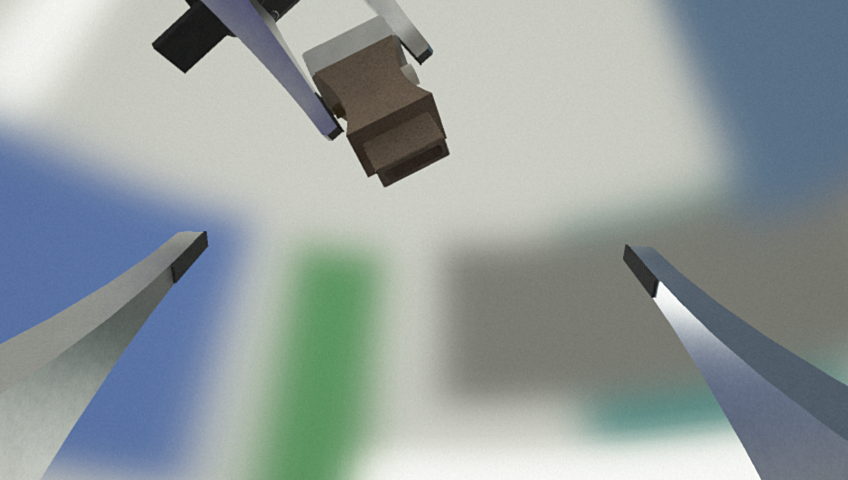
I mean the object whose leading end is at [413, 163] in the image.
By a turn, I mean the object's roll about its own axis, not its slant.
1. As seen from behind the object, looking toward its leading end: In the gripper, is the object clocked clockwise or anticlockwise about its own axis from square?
anticlockwise

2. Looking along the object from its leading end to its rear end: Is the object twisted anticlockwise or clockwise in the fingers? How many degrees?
clockwise, 14°

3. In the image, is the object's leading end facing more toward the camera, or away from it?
toward
